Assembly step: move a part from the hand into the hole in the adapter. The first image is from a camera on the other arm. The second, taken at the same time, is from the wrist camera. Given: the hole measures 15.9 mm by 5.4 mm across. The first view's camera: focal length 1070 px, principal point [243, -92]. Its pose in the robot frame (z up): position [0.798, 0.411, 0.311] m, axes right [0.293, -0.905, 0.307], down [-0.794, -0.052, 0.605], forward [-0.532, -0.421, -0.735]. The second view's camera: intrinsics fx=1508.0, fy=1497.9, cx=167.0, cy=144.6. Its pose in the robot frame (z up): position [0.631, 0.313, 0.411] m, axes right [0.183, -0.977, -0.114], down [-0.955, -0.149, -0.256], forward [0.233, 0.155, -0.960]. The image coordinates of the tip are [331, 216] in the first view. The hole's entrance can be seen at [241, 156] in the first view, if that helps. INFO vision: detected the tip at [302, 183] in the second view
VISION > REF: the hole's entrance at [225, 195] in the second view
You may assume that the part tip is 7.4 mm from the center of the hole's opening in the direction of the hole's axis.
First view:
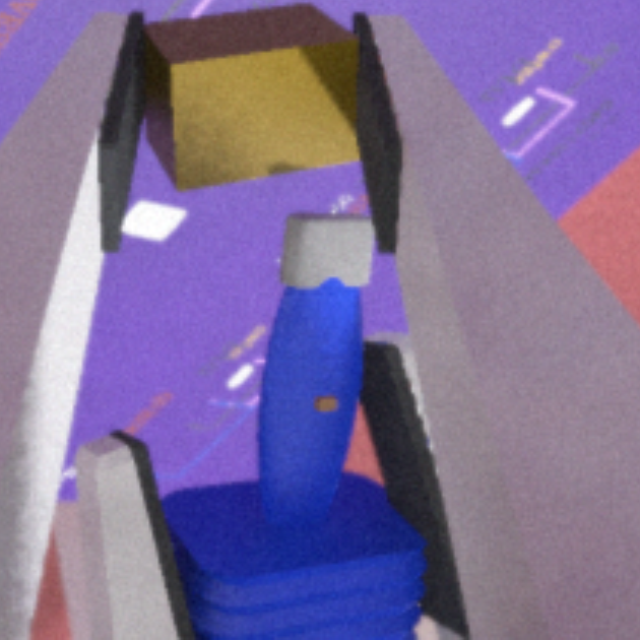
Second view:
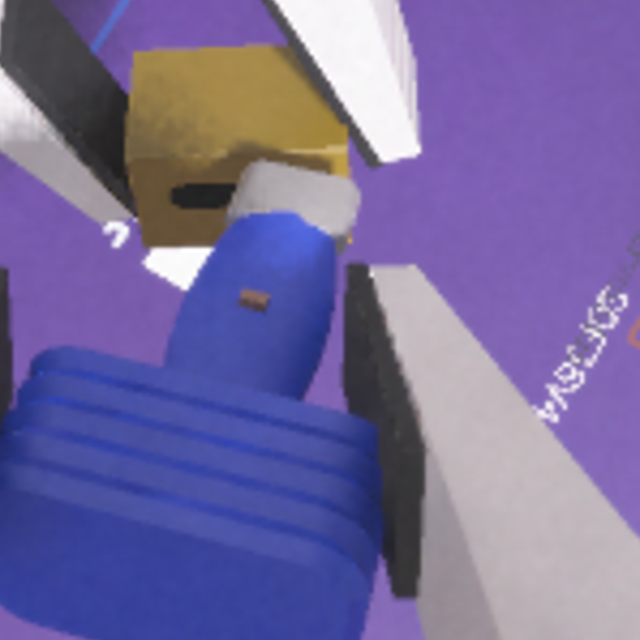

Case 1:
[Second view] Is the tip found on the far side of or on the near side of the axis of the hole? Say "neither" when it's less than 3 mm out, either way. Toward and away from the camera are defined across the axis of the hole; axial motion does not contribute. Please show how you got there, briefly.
The second view: tip at [302, 183], hole at [225, 195]
The first view: tip at [331, 216], hole at [241, 156]
Let g be the gap along the axis, d the offset away from the second view's camera, and s the offset to the right in the second view
s ≈ 10.2 mm
In the second view it looks -1.9 mm out along the axis: 0.77 g + 0.63 d - 0.02 s = -1.9
In the first view it looks 9.7 mm out along the axis: 0.91 g - 0.39 d - 0.16 s = 9.7
Solving: g = 7.4 mm, d = -11.8 mm
Answer: Near side
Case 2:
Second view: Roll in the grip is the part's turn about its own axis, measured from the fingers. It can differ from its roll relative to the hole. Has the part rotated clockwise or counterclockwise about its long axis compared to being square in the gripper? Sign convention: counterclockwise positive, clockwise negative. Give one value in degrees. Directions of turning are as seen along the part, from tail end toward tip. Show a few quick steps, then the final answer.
Across its tip, its midline runs from [247, 171] to [358, 195]
Square in the fingers, that would run from [247, 173] to [358, 193]
So it's rolled about 2° clockwise
Answer: -2
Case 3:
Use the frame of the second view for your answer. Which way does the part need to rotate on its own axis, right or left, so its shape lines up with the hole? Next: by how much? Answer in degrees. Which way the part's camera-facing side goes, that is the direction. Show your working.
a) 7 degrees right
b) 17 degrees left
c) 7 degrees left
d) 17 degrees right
Across its tip, its midline runs from [247, 171] to [358, 195]
Matched to the hole, that would run from [247, 176] to [358, 189]
So it's rolled about 7° right
Answer: c
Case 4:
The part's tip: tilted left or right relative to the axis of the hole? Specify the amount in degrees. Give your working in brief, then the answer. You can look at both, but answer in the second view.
Tip at [302, 183]
50 mm back along its center line: [197, 480]
If it were straight, that would be at [306, 539]
The difference has a component of 109.5 px left
At about 9.48 px/mm, that's 109.5 / 9.48 = 11.6 mm
Its tail end leans asin(11.6 / 50) = 13° that way, so its tip points right
Answer: 13 degrees right
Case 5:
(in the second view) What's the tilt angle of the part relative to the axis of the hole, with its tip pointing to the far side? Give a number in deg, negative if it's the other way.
10
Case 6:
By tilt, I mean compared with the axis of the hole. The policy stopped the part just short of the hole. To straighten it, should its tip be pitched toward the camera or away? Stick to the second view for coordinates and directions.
Its tip should be pitched toward the camera.
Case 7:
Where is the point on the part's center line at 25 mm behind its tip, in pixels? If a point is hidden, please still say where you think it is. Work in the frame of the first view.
[312, 377]
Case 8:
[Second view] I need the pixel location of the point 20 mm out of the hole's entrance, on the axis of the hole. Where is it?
[221, 313]
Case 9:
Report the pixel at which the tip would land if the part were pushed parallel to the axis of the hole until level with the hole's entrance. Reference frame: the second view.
[302, 140]
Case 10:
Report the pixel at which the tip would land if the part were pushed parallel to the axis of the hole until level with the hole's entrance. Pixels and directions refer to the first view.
[330, 173]
